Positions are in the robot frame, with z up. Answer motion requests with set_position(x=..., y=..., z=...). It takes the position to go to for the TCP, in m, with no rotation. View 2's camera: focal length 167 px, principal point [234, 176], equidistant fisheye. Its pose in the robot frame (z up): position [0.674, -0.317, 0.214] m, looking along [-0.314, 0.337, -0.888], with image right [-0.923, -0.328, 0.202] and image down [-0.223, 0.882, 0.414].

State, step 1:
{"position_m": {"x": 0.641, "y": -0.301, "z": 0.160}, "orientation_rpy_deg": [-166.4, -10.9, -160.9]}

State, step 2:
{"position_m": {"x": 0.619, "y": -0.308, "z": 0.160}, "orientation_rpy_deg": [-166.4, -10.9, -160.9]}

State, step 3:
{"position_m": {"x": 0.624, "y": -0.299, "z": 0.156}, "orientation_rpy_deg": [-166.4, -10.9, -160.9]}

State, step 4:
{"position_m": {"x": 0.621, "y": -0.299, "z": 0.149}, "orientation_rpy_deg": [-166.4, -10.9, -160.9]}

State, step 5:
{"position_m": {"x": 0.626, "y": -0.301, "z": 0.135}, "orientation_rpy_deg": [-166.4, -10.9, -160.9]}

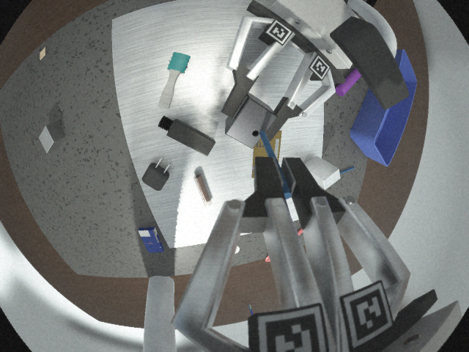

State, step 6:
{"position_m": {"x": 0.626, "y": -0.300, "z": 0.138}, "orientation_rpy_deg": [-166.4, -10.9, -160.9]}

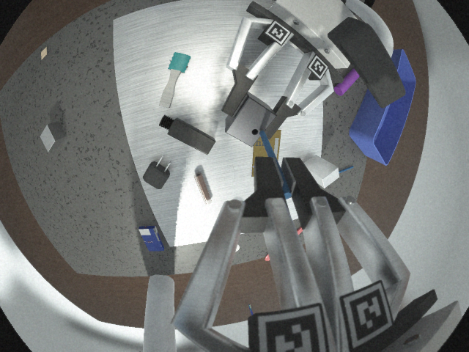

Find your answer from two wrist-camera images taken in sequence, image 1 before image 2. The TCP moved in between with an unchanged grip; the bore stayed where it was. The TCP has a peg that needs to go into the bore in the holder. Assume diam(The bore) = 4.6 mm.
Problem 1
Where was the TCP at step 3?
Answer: {"x": 0.624, "y": -0.299, "z": 0.156}

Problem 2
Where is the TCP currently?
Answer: {"x": 0.626, "y": -0.300, "z": 0.138}
